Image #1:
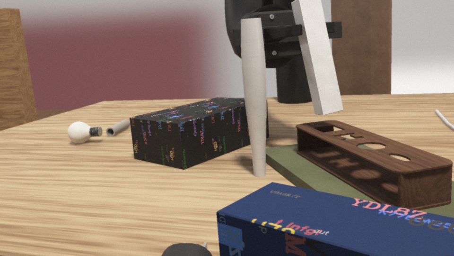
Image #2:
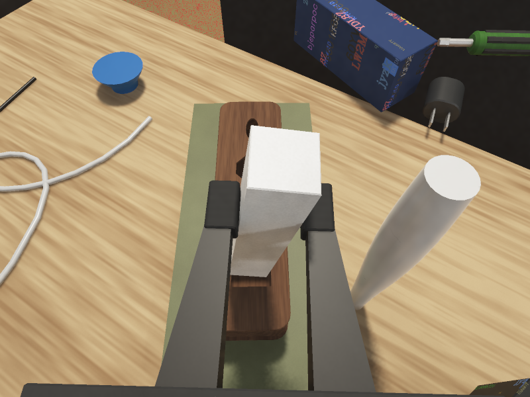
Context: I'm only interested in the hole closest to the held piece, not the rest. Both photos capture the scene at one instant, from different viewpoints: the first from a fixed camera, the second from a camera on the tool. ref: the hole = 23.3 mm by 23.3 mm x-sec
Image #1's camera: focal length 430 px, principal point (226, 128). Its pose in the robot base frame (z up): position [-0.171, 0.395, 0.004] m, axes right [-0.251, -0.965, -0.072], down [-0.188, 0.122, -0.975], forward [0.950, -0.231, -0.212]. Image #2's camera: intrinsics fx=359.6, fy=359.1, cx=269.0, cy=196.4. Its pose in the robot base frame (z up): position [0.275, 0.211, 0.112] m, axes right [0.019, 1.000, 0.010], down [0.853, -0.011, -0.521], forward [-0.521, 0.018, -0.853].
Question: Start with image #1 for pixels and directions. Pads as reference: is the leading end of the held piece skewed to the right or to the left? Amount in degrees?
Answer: right, 8 deg
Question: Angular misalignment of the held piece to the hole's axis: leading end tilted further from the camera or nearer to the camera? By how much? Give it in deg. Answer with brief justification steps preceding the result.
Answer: If it were straight, the held piece would be seen about 79° from end-on
It's seen about 82° from end-on
Its rear end leans 82 - 79 = 3° further from the camera, so its leading end points nearer to the camera
So: nearer, 3 deg
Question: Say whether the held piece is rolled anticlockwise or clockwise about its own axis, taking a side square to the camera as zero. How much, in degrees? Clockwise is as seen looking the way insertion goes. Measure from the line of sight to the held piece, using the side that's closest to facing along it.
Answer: anticlockwise, 23 deg
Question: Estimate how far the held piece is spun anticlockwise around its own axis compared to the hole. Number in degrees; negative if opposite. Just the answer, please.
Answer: -2
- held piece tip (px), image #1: (328, 112)
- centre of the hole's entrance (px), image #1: (328, 128)
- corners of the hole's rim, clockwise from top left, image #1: (312, 127), (333, 124), (345, 129), (323, 132)
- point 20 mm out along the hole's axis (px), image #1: (328, 108)
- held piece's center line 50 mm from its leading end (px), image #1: (318, 61)
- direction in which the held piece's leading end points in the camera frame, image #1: [0.23, 0.96, 0.12]
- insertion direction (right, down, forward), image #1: [0.07, 0.97, 0.21]
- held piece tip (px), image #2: (248, 257)
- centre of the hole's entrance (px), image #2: (251, 267)
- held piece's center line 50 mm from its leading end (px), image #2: (259, 228)
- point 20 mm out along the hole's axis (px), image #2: (250, 254)
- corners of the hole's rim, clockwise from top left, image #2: (232, 249), (270, 248), (271, 286), (230, 286)
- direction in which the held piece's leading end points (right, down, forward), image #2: [-0.15, 0.41, 0.90]
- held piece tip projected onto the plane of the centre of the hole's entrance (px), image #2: (249, 267)
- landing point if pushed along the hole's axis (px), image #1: (329, 128)
